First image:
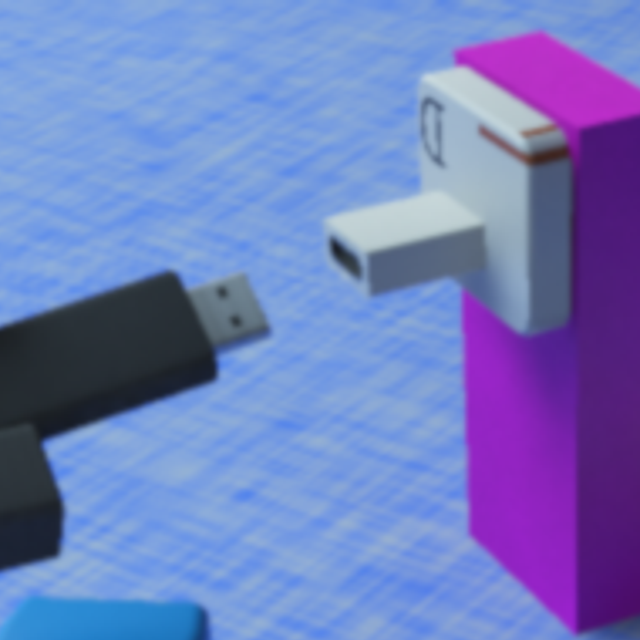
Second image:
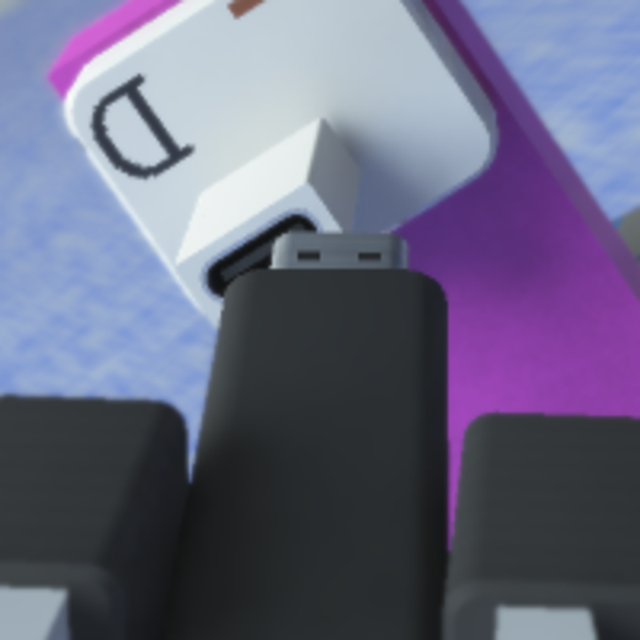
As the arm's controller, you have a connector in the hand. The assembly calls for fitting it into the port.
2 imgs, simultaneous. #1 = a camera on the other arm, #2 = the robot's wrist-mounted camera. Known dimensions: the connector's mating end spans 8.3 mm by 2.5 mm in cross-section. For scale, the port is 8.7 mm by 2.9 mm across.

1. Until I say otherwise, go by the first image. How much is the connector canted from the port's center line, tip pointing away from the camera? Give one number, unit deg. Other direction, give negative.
-6
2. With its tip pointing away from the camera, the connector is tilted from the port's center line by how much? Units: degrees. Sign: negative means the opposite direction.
-6
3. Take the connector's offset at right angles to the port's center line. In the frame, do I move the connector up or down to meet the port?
up
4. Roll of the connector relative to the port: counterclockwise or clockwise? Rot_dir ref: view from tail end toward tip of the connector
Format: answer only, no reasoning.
clockwise
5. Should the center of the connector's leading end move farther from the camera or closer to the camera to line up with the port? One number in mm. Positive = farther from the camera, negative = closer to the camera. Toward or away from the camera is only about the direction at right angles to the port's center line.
8.4
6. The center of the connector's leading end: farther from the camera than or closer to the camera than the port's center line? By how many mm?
closer, 8.4 mm
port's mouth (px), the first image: (345, 258)
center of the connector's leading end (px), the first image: (257, 303)
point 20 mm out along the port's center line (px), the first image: (180, 298)
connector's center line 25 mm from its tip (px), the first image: (36, 378)
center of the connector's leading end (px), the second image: (341, 248)
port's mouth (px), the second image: (261, 256)
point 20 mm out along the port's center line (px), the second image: (229, 378)
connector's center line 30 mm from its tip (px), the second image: (315, 541)
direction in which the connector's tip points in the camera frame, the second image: [-0.03, -0.28, 0.96]
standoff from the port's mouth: 14.4 mm
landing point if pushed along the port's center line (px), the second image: (353, 172)
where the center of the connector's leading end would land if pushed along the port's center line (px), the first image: (378, 273)
